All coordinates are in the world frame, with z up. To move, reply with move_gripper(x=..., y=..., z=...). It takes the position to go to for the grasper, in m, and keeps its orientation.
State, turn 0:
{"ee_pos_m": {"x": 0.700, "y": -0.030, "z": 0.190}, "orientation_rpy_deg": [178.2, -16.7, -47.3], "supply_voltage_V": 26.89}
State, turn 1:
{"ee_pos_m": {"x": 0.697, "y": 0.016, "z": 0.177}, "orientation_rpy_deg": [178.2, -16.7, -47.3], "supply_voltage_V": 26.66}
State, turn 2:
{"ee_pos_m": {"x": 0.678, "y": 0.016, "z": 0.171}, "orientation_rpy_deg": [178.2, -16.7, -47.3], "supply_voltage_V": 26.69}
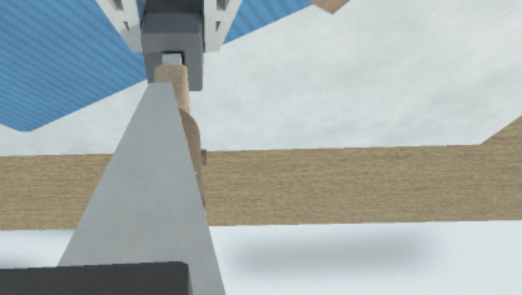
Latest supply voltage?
26.69 V
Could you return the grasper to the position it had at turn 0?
move_gripper(x=0.700, y=-0.030, z=0.190)
